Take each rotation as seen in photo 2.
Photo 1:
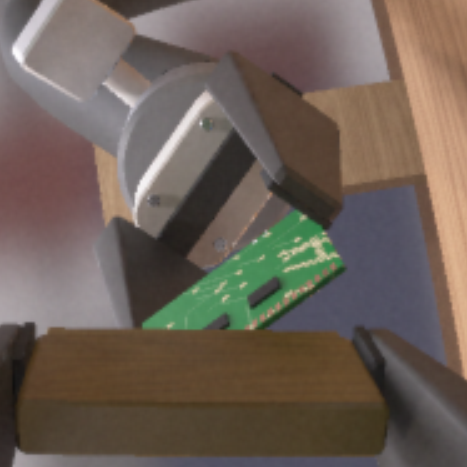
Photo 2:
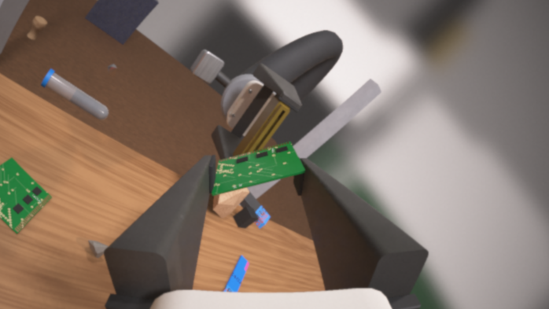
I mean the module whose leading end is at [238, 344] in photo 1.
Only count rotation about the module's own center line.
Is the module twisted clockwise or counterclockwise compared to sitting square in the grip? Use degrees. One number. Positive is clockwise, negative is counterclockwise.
-17
